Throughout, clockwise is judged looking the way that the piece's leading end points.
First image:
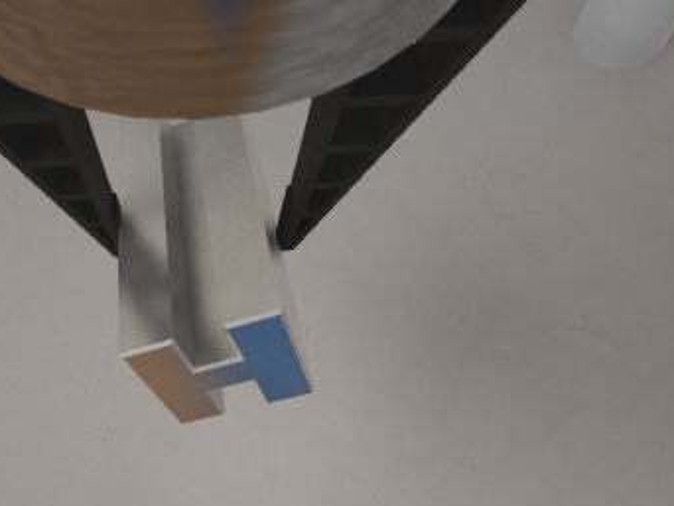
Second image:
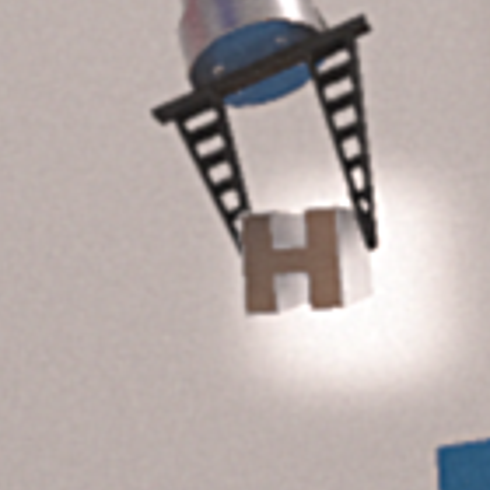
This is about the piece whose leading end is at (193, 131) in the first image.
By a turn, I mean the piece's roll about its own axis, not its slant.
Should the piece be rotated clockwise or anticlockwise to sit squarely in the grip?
Clockwise
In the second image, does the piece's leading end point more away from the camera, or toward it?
Toward
